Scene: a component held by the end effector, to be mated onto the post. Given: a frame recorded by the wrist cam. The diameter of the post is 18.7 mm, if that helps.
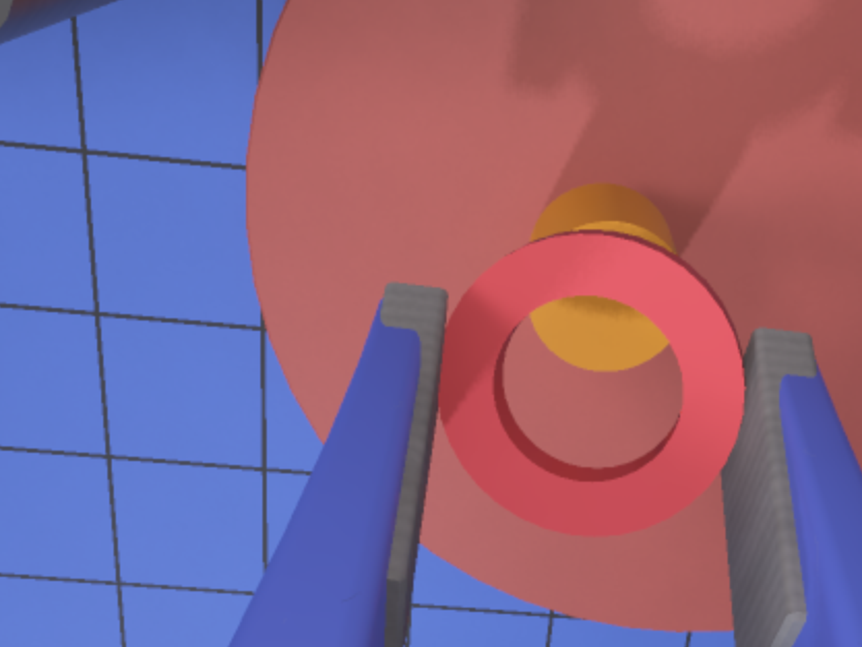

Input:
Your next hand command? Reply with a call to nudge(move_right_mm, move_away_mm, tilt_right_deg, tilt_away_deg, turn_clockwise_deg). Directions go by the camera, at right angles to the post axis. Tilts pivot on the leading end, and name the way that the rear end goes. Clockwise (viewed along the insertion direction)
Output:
nudge(2.8, -3.4, 9, 13, 0)
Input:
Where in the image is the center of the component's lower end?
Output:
(593, 379)
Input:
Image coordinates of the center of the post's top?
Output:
(607, 298)
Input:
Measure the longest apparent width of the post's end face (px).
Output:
160 px
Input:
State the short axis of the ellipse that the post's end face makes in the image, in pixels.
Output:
149 px
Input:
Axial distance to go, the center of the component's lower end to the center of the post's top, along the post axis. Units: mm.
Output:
14.3 mm
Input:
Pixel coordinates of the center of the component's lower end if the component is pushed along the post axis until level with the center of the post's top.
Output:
(588, 328)
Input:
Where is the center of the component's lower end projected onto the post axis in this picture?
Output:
(615, 347)
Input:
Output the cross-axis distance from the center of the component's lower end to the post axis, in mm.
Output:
4.4 mm
